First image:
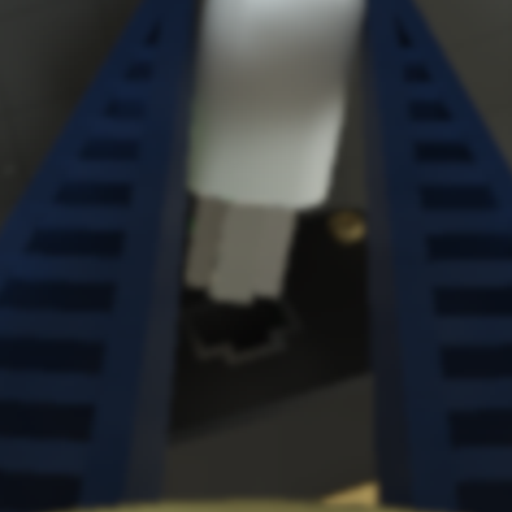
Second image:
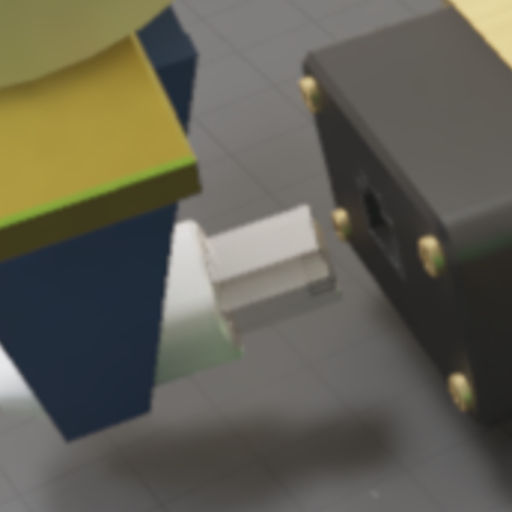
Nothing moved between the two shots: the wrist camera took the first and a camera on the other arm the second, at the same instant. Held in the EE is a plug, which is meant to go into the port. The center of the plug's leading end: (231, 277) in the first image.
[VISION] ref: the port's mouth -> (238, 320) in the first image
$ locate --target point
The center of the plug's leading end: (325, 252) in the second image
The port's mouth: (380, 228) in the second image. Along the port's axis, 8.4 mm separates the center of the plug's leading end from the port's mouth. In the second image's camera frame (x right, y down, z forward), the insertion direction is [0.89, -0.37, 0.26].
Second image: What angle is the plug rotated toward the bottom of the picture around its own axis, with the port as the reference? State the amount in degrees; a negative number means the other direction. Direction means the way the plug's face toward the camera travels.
23

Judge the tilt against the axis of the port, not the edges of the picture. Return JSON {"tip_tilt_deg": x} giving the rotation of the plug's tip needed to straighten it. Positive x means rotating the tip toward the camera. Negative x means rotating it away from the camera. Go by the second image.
{"tip_tilt_deg": -15}

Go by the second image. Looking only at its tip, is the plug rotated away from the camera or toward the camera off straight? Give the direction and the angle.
Toward the camera, 15°

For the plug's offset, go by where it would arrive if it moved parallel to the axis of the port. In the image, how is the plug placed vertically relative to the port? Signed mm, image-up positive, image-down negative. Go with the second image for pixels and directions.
-0.6 mm
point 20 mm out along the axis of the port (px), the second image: (241, 277)
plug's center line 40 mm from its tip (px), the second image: (43, 348)
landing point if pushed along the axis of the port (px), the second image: (383, 232)
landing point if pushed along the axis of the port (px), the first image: (231, 321)
